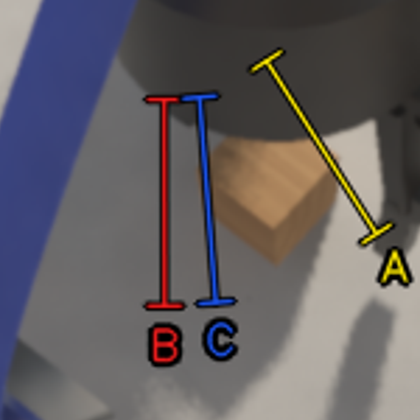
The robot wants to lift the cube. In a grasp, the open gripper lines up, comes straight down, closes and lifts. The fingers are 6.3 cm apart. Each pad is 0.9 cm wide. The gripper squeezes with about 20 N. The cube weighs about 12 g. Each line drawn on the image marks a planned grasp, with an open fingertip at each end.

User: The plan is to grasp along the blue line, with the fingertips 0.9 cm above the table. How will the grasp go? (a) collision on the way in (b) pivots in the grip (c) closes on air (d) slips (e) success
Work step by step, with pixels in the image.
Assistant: Open fingertips: [199, 97] and [215, 302]
Way in: clear.
The fingers overlap it by 1.8 cm from their tips.
They meet a corner or a slope.
That's too steep for friction to hold.
Answer: d
